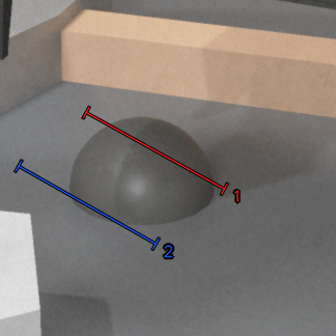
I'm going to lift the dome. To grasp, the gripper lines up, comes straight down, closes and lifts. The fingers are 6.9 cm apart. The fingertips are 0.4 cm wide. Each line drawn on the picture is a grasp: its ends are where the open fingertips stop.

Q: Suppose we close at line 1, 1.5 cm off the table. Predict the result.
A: It slips out of the fingers as they lift.
